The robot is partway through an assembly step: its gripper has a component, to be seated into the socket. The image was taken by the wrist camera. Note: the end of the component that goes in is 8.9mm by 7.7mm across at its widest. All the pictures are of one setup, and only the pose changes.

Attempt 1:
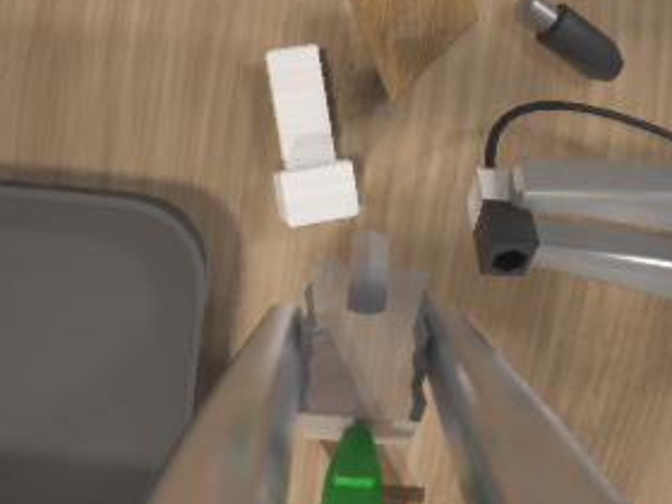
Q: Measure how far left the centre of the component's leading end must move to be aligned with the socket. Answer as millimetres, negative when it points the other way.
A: -31
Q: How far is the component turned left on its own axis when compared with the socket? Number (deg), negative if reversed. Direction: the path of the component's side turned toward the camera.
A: 1
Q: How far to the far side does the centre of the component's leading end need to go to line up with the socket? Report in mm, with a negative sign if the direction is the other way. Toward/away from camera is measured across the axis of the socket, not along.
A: 16
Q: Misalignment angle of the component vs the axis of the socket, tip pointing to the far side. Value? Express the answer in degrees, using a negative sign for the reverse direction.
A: -6
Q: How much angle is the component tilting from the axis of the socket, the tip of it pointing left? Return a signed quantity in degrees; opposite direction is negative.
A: -7
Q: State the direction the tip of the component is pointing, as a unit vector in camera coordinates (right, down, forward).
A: [0.08, -0.94, 0.34]

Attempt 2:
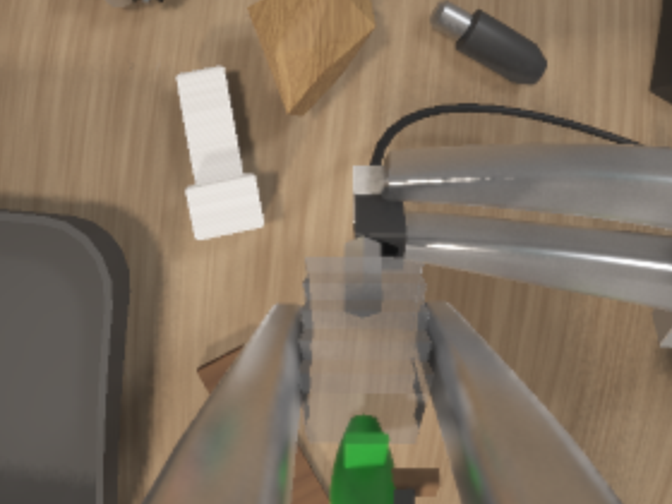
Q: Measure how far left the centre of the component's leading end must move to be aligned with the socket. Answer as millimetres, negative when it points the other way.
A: -4
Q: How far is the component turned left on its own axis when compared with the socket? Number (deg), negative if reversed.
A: 0
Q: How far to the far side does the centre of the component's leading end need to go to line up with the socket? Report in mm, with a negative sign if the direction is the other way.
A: 5
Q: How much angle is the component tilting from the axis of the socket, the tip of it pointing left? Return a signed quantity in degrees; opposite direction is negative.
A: -2
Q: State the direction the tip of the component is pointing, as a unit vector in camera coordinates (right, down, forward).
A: [0.02, -0.85, 0.53]

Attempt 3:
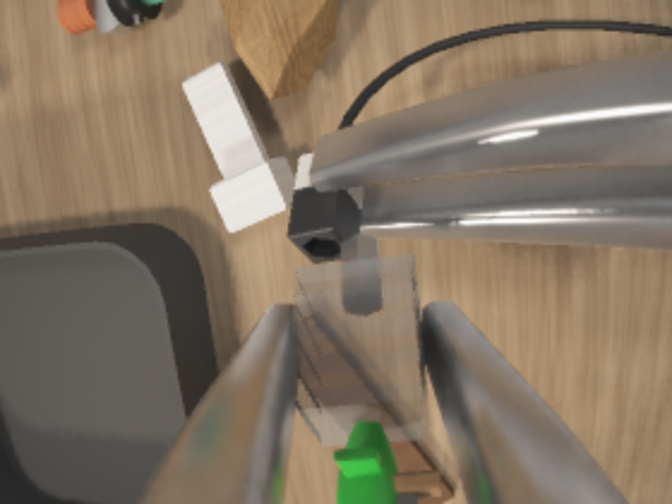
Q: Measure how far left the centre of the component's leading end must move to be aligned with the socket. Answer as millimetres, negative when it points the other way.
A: 8
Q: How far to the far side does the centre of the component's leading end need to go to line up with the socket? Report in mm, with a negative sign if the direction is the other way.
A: 4
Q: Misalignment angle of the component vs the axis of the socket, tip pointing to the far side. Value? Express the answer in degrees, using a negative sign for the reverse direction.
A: 6
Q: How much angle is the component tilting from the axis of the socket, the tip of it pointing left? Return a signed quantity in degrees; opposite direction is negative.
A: 6
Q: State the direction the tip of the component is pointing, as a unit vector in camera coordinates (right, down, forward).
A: [-0.01, -0.89, 0.46]
